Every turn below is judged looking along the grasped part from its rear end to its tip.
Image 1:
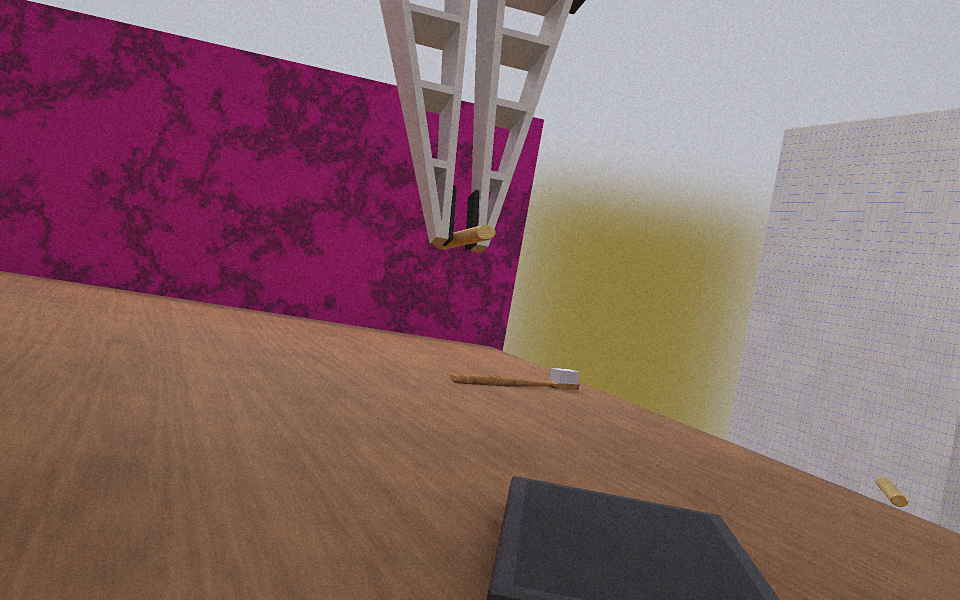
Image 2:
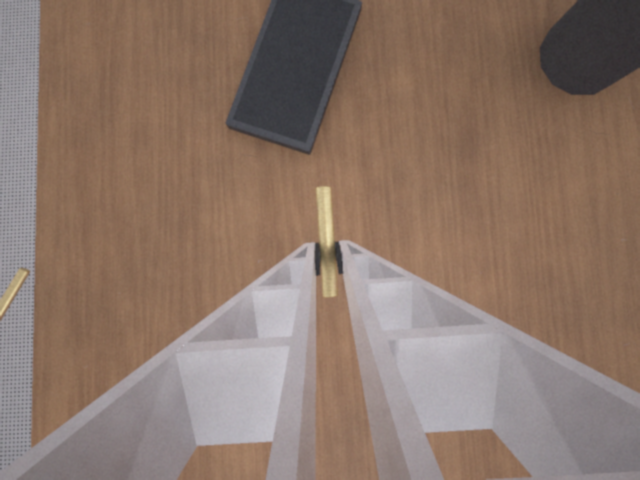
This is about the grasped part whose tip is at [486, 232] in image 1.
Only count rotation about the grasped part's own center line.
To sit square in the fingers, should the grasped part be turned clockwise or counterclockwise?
counterclockwise
